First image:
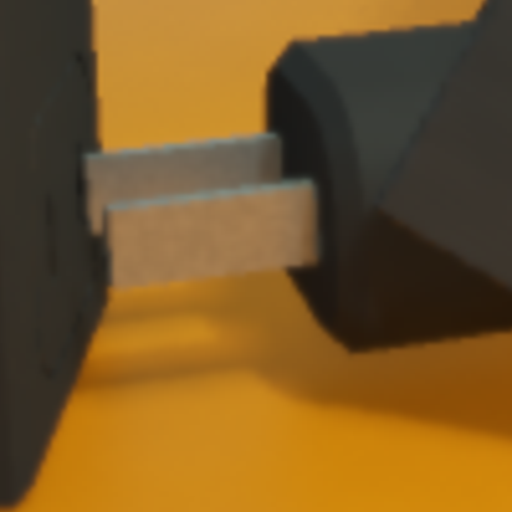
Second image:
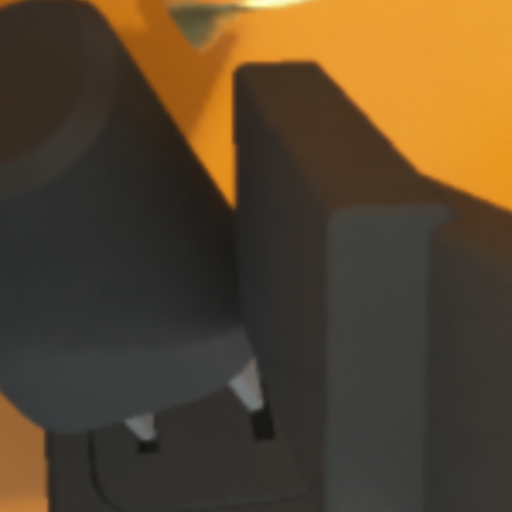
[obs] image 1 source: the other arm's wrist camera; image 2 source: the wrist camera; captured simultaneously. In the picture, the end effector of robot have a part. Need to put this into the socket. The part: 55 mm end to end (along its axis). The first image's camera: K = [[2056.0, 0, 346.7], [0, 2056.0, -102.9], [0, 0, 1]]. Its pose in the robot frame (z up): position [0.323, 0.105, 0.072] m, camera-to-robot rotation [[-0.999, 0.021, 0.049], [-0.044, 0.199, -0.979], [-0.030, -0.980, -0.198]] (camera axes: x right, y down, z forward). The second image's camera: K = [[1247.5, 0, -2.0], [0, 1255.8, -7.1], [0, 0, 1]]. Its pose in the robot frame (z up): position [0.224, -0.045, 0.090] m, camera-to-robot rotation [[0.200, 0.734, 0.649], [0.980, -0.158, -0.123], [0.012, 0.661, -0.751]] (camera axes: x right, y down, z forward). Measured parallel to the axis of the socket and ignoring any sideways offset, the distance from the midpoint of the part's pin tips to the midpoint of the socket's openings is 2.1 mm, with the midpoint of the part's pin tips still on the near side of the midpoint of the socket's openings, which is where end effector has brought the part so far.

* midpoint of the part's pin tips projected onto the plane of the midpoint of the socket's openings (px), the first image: [66, 220]
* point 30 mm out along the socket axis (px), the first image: [448, 204]
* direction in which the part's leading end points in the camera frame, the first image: [-0.97, 0.09, -0.24]
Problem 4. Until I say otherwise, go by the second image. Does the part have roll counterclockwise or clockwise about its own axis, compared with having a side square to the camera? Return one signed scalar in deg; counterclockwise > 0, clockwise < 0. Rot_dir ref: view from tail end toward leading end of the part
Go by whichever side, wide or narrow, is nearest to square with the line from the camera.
-28
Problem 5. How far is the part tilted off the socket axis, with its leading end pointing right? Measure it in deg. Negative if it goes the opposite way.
17
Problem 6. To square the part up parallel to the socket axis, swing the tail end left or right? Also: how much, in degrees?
17 degrees right
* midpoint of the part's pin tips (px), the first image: [94, 220]
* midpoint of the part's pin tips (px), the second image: [199, 399]
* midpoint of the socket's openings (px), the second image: [202, 416]
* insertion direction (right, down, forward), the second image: [0.20, 0.73, 0.65]
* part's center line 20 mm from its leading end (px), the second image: [124, 309]
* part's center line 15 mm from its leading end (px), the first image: [280, 196]
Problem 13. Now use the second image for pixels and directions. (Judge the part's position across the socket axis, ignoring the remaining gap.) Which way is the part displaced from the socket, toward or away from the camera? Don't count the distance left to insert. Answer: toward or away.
away
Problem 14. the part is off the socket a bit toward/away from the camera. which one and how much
away, 0.9 mm
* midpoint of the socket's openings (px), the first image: [66, 209]
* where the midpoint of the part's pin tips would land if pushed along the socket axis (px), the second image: [201, 409]
